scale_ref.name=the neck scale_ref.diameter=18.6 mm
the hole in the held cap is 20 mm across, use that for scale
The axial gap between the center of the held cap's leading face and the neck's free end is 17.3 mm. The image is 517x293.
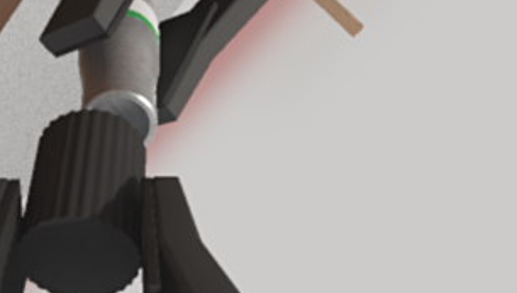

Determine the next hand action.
Tilt the held cap's rear end 3 degrees right and 6 degrees to the near side, pivoting on its leading end. Move the held cap 5.8 mm right and 3.7 mm to the far side. Then push it straight on.
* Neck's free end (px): (118, 125)
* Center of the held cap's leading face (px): (92, 152)
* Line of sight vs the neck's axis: 32 degrees
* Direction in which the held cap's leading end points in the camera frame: [0.04, -0.71, 0.70]
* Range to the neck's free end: 18.6 cm
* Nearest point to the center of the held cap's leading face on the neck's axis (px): (118, 167)
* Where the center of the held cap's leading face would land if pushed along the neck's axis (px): (94, 111)
